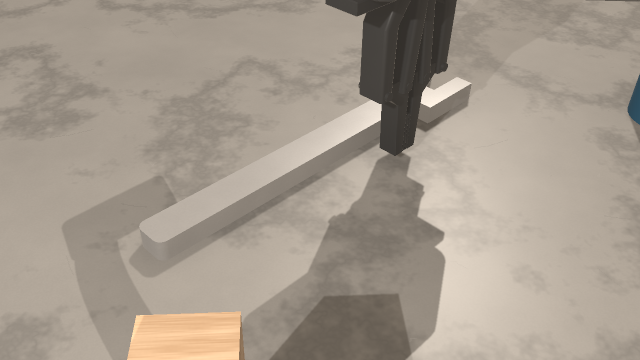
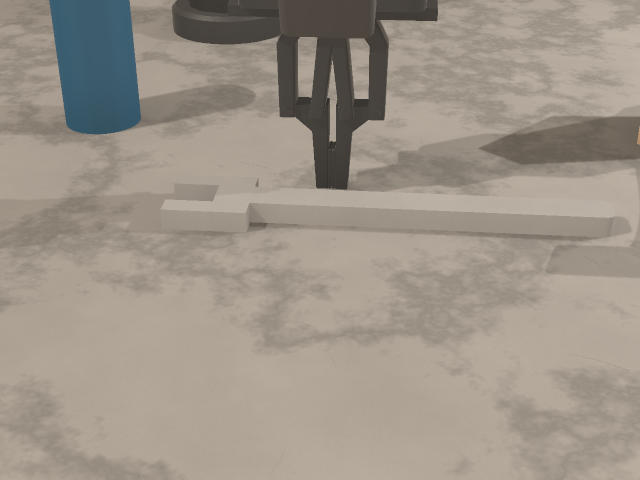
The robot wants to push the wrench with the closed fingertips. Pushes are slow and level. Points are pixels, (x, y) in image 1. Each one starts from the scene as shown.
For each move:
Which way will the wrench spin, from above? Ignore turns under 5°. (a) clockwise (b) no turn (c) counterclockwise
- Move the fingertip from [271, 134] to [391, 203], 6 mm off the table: c
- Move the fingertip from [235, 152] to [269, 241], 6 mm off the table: c
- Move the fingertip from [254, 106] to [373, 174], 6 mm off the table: c
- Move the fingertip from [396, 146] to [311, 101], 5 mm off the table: c
